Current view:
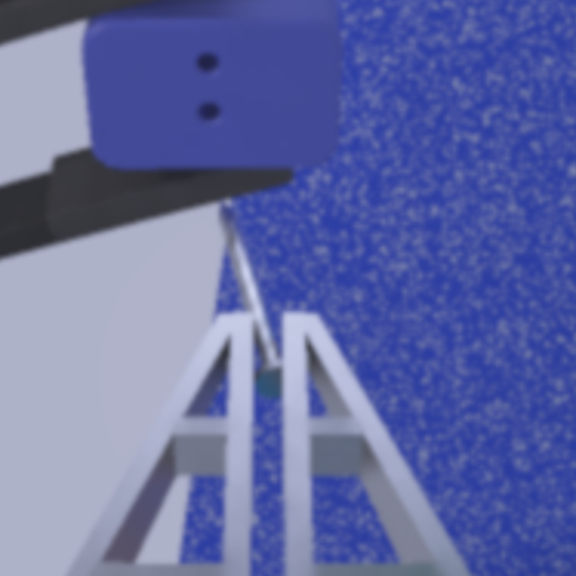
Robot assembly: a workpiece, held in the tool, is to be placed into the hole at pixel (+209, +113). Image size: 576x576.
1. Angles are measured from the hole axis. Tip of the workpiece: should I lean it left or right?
Right.

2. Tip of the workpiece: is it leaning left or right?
Left.

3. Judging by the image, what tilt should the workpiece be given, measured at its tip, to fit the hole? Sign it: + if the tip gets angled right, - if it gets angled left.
12°

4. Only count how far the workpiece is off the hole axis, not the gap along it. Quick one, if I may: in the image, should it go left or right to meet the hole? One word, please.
left

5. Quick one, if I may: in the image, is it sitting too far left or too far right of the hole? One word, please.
right

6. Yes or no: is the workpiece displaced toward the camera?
Yes

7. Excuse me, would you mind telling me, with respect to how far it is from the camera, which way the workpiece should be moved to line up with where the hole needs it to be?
Farther from the camera
